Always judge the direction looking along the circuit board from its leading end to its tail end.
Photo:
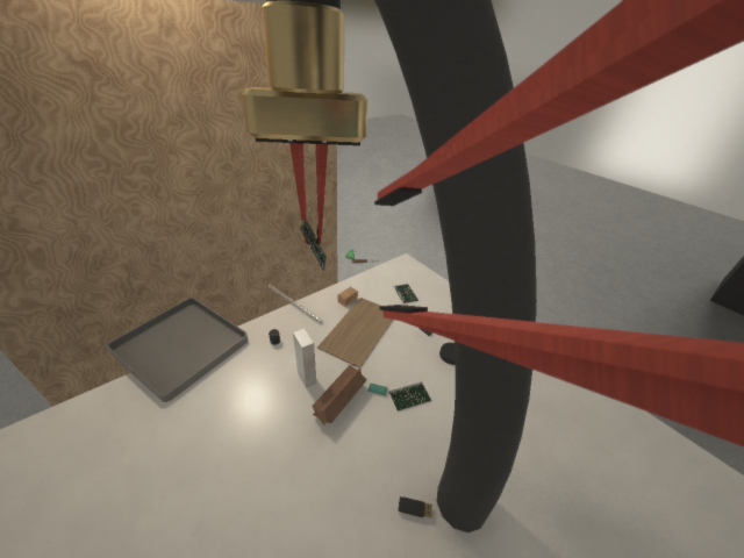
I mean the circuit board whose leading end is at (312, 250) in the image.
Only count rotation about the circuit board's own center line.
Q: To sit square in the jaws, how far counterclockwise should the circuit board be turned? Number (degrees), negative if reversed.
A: -25
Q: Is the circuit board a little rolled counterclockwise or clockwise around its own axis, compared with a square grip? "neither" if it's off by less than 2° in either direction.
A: Counterclockwise
